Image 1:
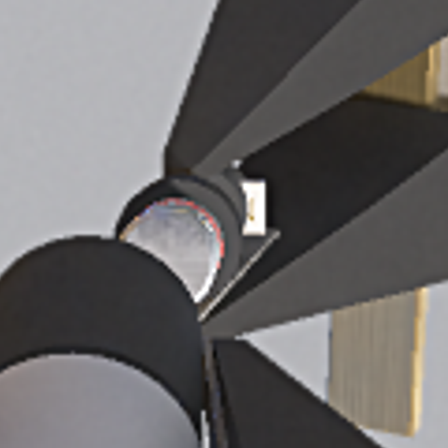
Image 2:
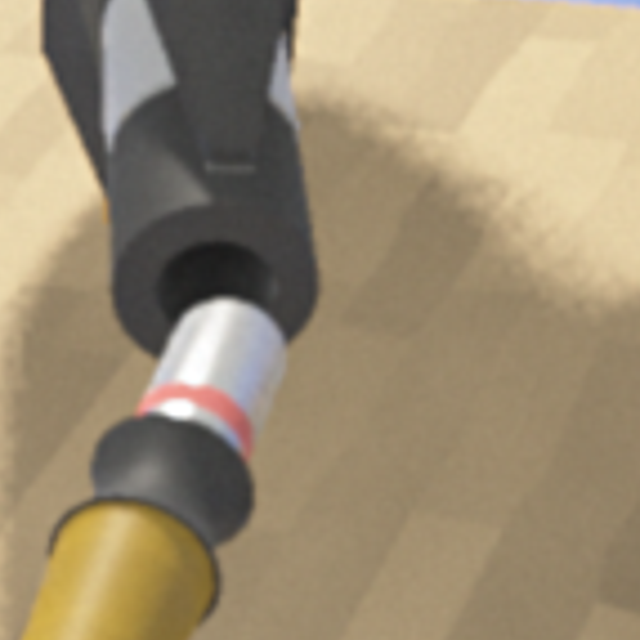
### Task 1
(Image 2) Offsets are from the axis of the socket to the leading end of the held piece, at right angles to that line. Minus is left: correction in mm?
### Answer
-1.1 mm
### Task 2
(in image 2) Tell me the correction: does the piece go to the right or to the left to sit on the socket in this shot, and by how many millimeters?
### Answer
To the left, 1.1 millimeters
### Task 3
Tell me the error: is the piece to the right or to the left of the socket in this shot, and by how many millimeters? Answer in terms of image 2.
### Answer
To the right, 1.1 millimeters
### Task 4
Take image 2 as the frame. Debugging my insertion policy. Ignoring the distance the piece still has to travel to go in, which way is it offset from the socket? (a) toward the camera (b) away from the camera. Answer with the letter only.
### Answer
a
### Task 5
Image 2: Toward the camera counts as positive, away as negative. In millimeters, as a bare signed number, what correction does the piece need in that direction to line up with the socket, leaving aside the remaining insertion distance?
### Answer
-5.6
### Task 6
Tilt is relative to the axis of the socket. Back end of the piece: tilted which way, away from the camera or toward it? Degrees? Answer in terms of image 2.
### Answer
Toward the camera, 6°
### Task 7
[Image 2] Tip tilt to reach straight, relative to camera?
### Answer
6° toward the camera.
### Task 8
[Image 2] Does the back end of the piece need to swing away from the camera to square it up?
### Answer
Yes
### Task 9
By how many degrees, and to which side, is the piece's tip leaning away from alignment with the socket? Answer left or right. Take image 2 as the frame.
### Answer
16 degrees, right
